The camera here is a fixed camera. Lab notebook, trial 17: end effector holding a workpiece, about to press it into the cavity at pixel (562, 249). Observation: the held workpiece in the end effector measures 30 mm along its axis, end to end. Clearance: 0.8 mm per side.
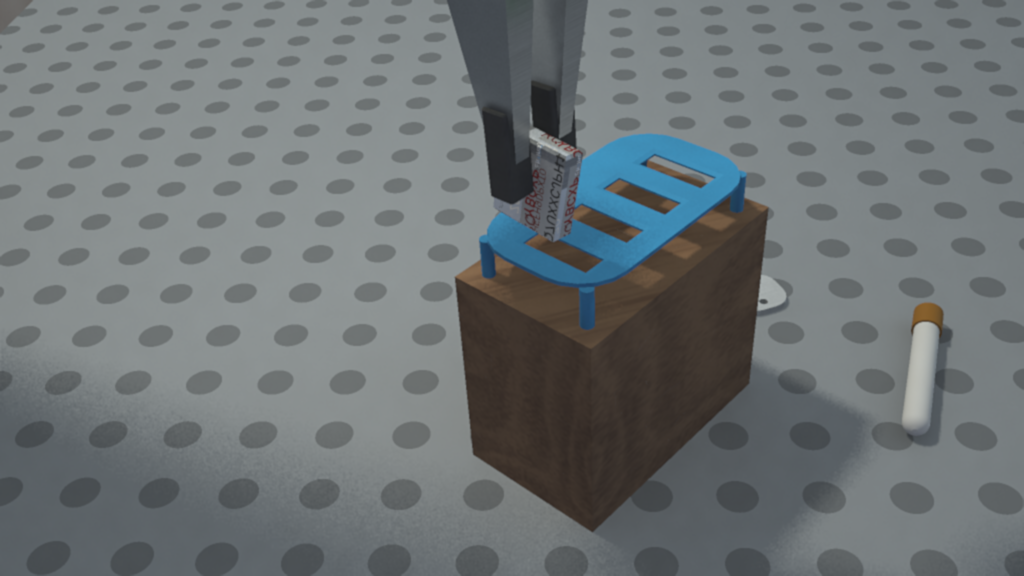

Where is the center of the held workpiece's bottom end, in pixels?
[531, 222]
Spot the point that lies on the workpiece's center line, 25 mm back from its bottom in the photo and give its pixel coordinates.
[540, 152]
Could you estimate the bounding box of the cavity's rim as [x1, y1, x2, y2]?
[522, 228, 604, 271]
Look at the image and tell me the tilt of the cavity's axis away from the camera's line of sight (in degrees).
55 degrees
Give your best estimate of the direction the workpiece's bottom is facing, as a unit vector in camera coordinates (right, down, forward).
[-0.10, 0.82, 0.56]
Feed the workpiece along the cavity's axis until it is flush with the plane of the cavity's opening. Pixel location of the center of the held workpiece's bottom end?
[533, 271]
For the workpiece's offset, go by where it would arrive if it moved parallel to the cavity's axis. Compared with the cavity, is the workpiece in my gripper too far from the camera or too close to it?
It's too close to the camera.
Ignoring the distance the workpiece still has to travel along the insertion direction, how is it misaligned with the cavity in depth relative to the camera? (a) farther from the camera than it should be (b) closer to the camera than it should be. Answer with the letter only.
b
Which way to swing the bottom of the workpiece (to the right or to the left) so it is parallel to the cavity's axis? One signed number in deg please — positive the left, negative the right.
-9
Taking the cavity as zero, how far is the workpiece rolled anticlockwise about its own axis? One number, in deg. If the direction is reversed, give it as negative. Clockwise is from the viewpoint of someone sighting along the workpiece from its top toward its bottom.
-1
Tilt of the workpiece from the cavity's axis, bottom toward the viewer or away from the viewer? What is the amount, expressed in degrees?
toward, 3 degrees
